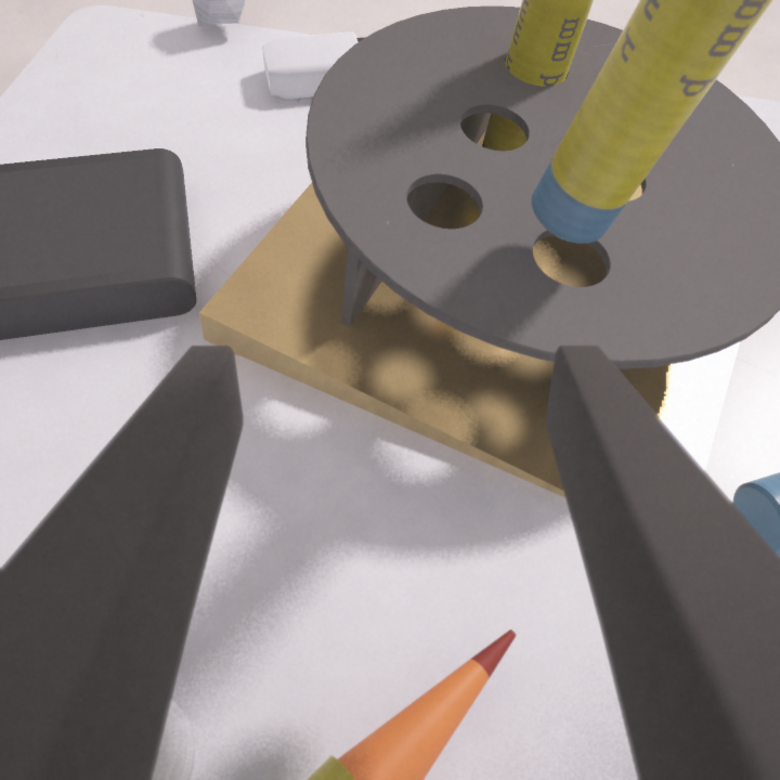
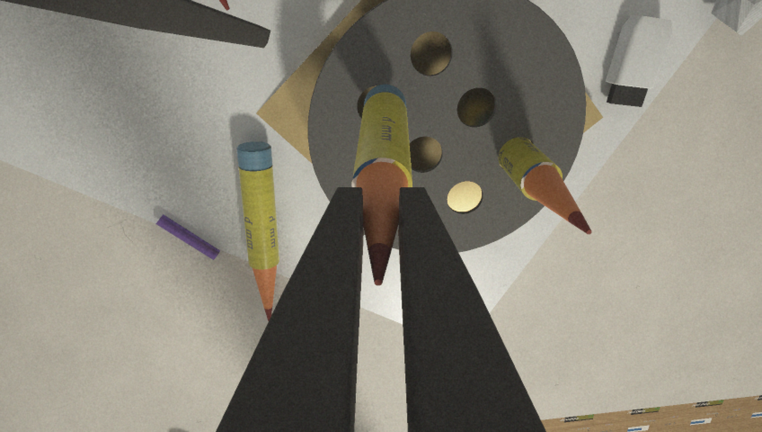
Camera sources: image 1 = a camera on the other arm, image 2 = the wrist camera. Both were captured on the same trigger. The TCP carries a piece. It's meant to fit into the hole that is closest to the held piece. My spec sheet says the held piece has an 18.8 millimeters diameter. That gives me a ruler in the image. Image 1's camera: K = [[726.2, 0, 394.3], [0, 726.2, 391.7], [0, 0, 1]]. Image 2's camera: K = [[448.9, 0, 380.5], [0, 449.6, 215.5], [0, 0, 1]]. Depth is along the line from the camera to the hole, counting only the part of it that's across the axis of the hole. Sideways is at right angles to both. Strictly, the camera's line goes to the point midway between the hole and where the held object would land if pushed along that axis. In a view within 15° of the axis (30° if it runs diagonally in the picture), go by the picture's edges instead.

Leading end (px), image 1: (568, 214)
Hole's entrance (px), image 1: (571, 256)
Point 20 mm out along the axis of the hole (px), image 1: (601, 193)
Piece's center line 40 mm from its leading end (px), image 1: (663, 63)
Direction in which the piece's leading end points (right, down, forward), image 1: [-0.23, 0.48, 0.85]
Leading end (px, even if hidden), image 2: (385, 104)
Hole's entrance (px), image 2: (377, 106)
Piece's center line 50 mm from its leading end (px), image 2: (383, 151)
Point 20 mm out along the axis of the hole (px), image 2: (379, 118)
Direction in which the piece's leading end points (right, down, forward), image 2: [0.02, -0.54, 0.84]
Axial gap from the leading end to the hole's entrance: 12.0 mm
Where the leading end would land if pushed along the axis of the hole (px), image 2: (383, 98)
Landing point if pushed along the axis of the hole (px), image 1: (552, 250)

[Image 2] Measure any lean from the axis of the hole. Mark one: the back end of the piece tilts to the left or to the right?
left

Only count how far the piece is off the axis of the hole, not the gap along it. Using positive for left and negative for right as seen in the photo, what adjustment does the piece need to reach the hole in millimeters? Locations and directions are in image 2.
+3.0 mm

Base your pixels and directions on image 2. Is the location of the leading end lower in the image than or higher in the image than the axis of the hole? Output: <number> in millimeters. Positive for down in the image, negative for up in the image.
-4.0

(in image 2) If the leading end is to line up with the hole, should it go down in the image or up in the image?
Down

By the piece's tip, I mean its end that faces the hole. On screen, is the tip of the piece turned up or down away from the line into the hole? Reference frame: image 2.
up

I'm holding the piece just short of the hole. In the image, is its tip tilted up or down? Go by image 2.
Up

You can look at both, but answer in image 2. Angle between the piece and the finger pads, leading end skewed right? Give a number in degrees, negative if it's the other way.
1

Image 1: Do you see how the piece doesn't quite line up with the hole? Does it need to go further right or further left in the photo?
It needs to go further right.

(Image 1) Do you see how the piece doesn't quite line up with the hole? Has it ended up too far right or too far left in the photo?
It's ended up too far left.

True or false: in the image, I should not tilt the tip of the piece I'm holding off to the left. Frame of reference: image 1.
True

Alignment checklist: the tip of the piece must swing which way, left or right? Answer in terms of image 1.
right
